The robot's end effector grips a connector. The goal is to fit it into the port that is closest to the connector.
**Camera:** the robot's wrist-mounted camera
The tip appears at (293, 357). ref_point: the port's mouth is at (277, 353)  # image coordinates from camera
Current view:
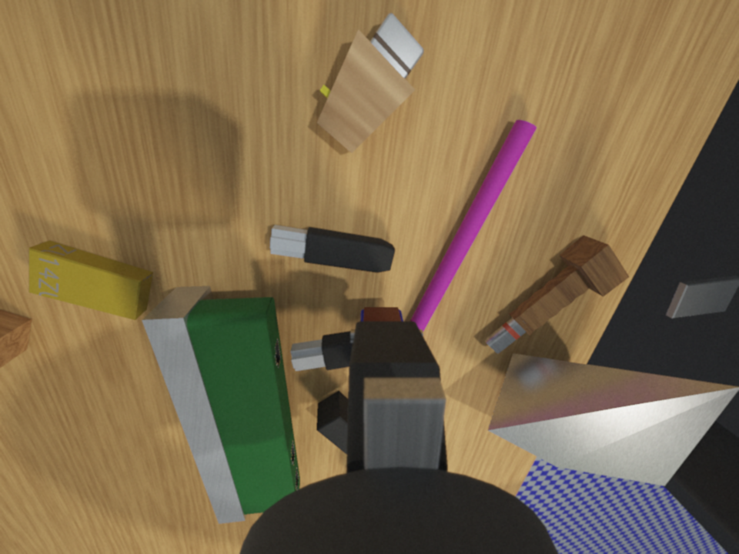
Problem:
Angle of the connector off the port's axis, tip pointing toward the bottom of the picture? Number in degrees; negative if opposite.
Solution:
+5
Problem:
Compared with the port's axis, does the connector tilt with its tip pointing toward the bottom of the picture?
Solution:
yes
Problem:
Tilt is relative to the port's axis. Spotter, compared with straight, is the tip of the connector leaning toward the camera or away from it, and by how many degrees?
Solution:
Away from the camera, 5°
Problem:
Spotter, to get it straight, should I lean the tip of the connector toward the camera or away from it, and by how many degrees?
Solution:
Toward the camera, 5°
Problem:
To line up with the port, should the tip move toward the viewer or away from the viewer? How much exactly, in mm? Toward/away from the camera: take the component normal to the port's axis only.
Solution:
Can't tell exactly from this view: probably between 2.0 mm toward and 9.0 mm away. A closer look or another angle would help.
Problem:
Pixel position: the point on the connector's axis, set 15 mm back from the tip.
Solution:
(324, 352)
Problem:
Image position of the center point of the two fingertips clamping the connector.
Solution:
(380, 338)
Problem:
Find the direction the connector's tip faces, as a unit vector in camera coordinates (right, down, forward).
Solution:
[-0.99, 0.15, -0.05]
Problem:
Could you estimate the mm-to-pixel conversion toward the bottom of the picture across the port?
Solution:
2.1
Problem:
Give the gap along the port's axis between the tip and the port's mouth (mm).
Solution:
7.7 mm
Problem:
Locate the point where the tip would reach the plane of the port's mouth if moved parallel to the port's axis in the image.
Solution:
(277, 358)
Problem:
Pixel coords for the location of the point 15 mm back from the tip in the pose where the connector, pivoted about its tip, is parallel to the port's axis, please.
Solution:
(324, 355)
